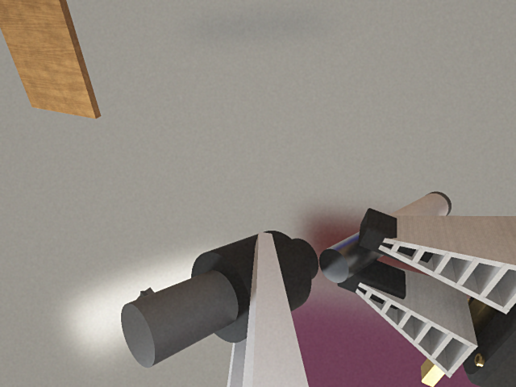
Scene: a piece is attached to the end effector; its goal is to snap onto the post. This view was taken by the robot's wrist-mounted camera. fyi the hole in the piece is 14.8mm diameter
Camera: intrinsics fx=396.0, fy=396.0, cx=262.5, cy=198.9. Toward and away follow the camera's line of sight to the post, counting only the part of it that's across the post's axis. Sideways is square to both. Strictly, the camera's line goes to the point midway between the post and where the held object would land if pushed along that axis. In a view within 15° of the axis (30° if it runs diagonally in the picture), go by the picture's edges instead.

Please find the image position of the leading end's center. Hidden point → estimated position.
(301, 259)
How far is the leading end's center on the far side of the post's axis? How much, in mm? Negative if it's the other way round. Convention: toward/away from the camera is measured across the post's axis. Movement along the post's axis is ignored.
11.6
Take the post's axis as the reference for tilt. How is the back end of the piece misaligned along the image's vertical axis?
Tilted up
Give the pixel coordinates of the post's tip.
(333, 265)
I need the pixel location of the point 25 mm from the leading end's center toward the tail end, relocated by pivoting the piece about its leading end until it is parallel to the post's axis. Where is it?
(257, 282)
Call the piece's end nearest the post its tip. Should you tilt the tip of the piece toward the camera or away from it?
toward
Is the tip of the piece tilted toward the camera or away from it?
away
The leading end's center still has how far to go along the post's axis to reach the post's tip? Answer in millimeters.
2.1 mm
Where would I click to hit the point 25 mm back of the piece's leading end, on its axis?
(257, 279)
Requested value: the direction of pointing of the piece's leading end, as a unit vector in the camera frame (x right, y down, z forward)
[0.70, -0.19, 0.69]
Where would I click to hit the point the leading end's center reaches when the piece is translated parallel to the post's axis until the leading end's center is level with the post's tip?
(304, 257)
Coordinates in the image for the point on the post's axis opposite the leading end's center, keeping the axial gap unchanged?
(330, 267)
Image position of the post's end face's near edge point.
(345, 259)
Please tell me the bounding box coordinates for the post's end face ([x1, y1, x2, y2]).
[319, 248, 348, 282]
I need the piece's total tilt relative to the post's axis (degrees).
3
